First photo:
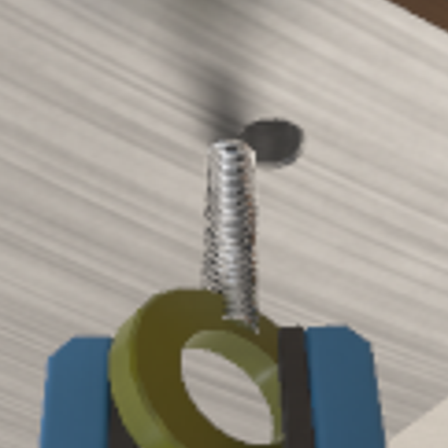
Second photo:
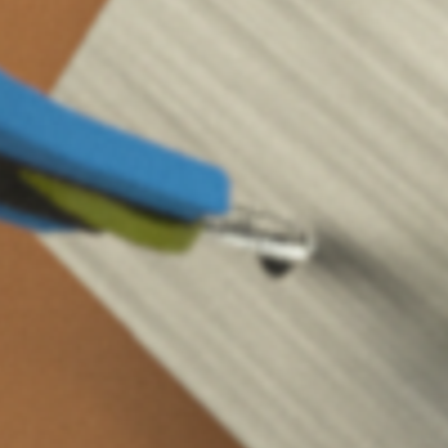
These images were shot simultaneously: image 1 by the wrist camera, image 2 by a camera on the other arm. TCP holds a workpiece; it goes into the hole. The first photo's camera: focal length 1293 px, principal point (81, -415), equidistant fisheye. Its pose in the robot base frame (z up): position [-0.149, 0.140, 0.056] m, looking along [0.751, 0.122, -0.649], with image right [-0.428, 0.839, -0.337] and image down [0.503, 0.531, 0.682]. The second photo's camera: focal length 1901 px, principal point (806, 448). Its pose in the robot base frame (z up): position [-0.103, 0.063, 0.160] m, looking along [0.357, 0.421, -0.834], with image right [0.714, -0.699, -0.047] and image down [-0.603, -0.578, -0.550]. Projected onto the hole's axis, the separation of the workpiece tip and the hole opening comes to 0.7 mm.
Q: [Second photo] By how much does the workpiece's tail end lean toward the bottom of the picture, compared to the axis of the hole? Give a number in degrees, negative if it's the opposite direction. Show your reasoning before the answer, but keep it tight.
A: Tip at (297, 242)
10 mm back along its center line: (228, 222)
If it were straight, that would be at (224, 216)
The difference has a component of 4.8 px toward the bottom of the picture
At about 10.98 px/mm, that's 4.8 / 10.98 = 0.4 mm
Its tail end leans asin(0.4 / 10) = 2° that way, so its tip points toward the top of the picture
Answer: 2
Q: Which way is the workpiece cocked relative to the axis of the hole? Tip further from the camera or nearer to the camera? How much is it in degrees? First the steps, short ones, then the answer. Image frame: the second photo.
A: Tip at (297, 242)
10 mm back along its center line: (228, 222)
If it were straight, that would be at (224, 216)
The difference has a component of 4.7 px nearer to the camera
At about 8.23 px/mm, that's 4.7 / 8.23 = 0.6 mm
Its tail end leans asin(0.6 / 10) = 3° that way, so its tip points further from the camera
Answer: 3° further
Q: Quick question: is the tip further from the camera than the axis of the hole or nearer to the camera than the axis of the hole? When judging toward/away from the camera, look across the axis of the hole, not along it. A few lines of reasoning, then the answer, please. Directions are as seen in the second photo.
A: The second photo: tip at (297, 242), hole at (276, 250)
The first photo: tip at (230, 156), hole at (269, 144)
Let g be the gap along the axis, d the offset away from the second photo's camera, and s the offset downward in the second photo
s ≈ -1.4 mm
In the second photo it looks -1.6 mm out along the axis: 0.68 g + 0.73 d = -1.6
In the first photo it looks -3.1 mm across the axis (right is positive): 0.92 d + 0.4 s = -3.1
Solving: g = 0.6 mm, d = -2.8 mm
Answer: Nearer
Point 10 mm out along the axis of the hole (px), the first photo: (278, 233)
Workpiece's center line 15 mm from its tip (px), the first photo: (229, 288)
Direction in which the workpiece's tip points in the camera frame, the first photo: [0.10, -0.25, 0.96]
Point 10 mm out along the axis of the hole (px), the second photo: (203, 225)
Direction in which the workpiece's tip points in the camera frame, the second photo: [0.39, 0.08, 0.92]
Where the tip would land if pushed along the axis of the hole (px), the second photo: (302, 244)
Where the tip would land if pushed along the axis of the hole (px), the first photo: (230, 150)
